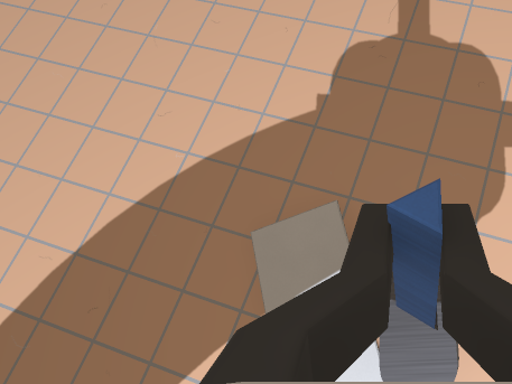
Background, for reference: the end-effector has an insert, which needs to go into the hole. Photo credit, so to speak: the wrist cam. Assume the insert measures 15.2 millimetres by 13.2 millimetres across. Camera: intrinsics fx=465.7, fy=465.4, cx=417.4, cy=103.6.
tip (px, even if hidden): x=421, y=306
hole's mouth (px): x=424, y=307
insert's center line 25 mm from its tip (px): x=421, y=279

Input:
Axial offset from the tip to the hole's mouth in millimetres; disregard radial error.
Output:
Can't tell exactly when looking along the axis: roughly 0 to 20 mm. A look from the side would help.
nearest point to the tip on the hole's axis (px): x=421, y=306
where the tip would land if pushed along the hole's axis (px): x=424, y=307

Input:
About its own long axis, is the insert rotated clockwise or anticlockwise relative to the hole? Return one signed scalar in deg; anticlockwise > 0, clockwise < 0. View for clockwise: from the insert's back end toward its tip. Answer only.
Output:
-1

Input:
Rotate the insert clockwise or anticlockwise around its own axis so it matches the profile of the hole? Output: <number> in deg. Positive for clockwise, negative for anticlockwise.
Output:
-1

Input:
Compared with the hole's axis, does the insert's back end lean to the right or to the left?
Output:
right

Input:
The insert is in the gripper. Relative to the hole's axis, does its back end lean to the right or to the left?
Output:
right

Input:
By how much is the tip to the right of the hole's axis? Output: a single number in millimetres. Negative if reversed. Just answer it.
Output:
-0.1

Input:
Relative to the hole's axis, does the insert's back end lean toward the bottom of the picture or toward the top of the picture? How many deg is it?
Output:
17° up

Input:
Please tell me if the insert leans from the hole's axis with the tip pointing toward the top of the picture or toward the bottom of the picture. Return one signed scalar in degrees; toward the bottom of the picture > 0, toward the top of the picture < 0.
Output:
17
